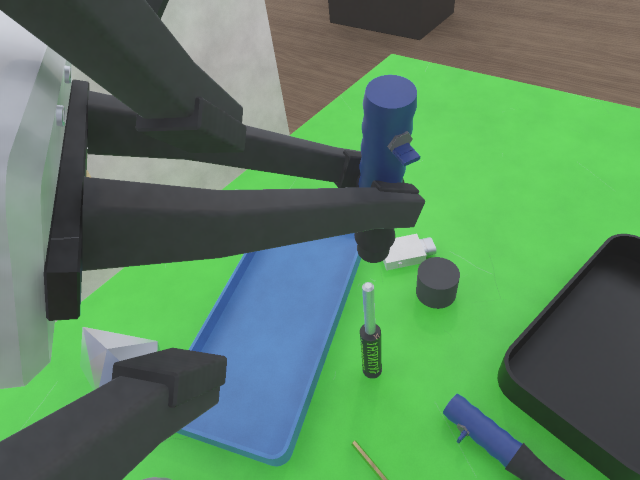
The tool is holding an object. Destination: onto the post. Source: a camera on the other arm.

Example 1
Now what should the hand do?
Tilt the object's tail end 4.2° to the left and 9.7° further from the camera, pivoting on its bottom. Move the object 3.5 mm to the left and 2.8 mm further from the camera. Then push it straight on.

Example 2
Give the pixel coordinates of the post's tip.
(368, 285)

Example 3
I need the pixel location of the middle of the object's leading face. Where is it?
(373, 249)

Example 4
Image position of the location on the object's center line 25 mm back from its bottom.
(376, 220)

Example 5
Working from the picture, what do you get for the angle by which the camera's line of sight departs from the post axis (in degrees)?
36.6

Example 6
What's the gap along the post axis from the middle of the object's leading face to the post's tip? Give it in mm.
33.8 mm

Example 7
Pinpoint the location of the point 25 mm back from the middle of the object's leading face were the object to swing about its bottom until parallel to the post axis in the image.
(372, 213)

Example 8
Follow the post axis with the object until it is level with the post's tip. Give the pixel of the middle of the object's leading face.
(374, 289)
